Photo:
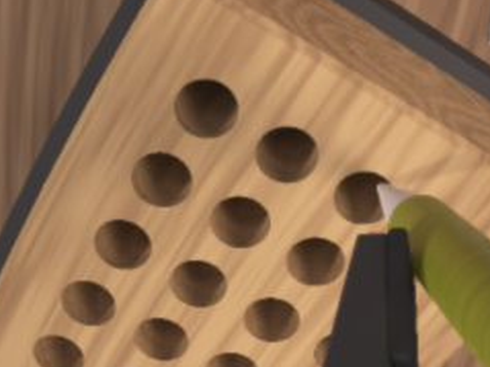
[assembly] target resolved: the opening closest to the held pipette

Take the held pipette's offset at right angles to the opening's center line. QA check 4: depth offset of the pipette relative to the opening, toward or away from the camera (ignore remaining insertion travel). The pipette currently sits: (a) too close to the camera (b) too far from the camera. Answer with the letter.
a

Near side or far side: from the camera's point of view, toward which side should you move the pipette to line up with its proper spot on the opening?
Far side

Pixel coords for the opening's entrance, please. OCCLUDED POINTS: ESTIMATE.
(364, 198)

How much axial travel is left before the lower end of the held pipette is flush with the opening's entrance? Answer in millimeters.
2 mm

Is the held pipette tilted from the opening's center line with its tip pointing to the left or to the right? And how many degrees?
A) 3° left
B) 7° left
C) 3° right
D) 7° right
B

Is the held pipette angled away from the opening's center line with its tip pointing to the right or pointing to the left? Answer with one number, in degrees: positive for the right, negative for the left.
-7

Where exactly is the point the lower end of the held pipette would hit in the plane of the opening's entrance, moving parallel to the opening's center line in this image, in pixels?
(381, 182)

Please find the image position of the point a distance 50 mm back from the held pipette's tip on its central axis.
(452, 260)

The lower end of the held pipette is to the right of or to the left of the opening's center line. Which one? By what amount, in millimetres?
Right, 3 mm

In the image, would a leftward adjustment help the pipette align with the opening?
Yes

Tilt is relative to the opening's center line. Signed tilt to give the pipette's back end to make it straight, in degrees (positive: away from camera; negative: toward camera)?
+20°

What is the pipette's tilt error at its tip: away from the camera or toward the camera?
The tip is off by 20° away from the camera.
